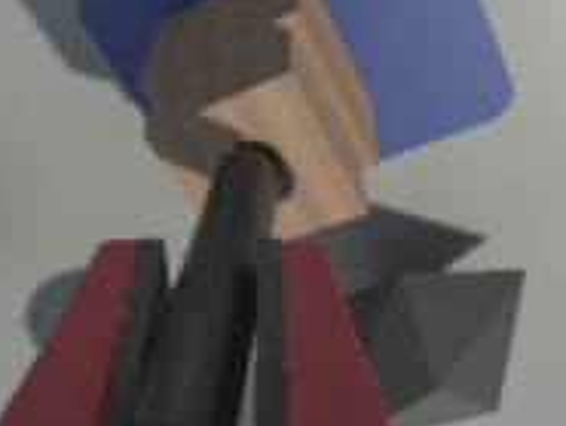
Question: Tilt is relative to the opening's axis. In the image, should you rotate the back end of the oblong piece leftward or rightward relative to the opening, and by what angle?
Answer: Rightward, 4°

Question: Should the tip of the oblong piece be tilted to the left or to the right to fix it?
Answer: The tip should be tilted to the left.

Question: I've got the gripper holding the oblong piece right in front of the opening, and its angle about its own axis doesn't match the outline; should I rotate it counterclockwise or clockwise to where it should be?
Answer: Rotate it 6° counterclockwise.

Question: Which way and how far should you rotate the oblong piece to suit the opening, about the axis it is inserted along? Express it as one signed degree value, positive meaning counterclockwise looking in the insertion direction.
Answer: +6°

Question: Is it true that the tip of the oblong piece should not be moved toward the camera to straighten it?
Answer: No

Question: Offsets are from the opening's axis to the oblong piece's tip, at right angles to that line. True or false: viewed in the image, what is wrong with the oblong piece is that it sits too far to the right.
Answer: False

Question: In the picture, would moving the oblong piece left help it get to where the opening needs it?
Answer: No

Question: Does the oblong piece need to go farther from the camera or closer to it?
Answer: Farther from the camera, by 2 mm.

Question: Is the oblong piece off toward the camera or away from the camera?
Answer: toward the camera

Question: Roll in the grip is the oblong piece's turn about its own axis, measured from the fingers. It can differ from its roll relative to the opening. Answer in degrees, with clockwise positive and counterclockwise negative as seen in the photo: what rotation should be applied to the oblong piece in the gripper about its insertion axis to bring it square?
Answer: +19°
